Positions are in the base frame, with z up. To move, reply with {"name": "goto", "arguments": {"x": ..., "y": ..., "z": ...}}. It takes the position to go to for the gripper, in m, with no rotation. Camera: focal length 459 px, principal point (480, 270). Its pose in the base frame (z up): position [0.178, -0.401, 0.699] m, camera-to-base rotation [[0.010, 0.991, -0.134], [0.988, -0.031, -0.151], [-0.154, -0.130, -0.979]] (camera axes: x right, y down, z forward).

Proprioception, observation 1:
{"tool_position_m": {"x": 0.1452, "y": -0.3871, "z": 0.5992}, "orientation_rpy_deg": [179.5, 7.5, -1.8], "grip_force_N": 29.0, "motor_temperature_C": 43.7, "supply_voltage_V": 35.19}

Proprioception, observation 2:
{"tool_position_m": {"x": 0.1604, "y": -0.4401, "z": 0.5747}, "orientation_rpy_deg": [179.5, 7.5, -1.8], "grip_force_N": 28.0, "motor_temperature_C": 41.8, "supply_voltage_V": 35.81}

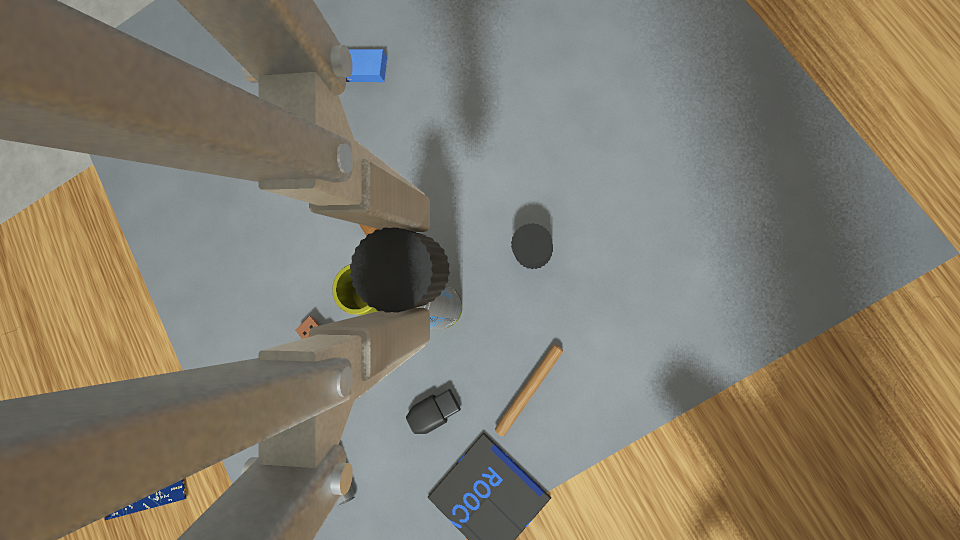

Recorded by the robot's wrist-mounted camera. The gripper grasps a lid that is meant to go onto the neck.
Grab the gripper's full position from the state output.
{"x": 0.1604, "y": -0.4401, "z": 0.5747}

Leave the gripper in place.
{"name": "goto", "arguments": {"x": 0.1604, "y": -0.4401, "z": 0.5747}}

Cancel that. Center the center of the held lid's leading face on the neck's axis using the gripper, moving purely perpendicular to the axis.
{"name": "goto", "arguments": {"x": 0.1642, "y": -0.4628, "z": 0.5747}}

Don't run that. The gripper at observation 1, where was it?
{"x": 0.1452, "y": -0.3871, "z": 0.5992}
